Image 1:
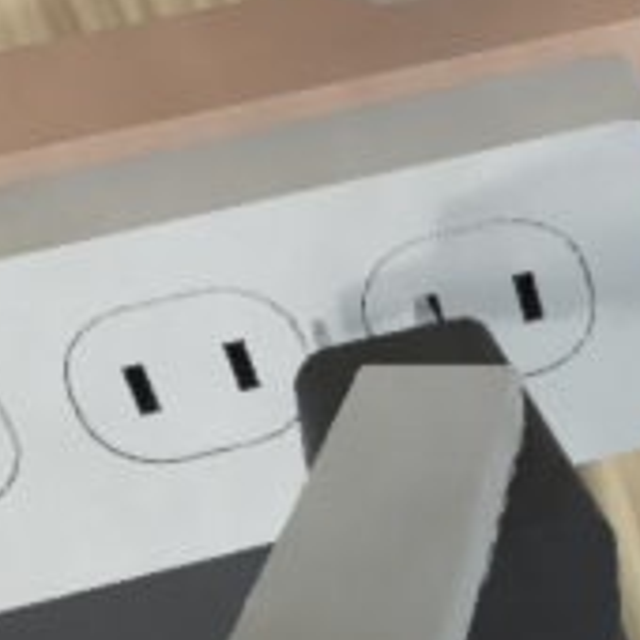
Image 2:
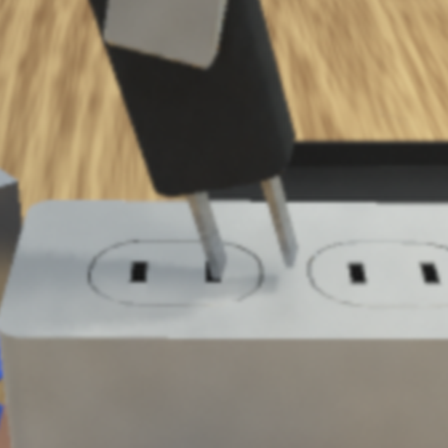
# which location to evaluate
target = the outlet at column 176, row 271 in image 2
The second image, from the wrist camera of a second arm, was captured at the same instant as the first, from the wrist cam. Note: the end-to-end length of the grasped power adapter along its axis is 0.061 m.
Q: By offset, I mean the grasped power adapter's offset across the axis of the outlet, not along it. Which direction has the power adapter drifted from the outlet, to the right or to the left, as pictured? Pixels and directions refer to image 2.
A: It has drifted to the right.
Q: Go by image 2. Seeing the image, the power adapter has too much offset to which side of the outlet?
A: The right
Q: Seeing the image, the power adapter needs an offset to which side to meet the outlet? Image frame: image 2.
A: The left
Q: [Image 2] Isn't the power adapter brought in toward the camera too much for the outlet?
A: Yes
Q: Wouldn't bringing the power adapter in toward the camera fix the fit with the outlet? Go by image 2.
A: No
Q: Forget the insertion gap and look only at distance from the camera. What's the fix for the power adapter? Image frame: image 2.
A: Move it away from the camera.
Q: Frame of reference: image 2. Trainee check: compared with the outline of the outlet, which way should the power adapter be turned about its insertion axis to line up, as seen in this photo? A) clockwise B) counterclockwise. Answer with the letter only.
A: B
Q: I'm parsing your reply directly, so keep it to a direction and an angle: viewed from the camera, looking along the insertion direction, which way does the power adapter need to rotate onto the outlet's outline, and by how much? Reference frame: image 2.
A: counterclockwise 9°
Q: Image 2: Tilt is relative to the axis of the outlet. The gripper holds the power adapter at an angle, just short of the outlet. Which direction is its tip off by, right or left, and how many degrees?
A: Right, 16 degrees
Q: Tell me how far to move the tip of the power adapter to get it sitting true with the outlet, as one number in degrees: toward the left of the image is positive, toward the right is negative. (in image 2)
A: 16°
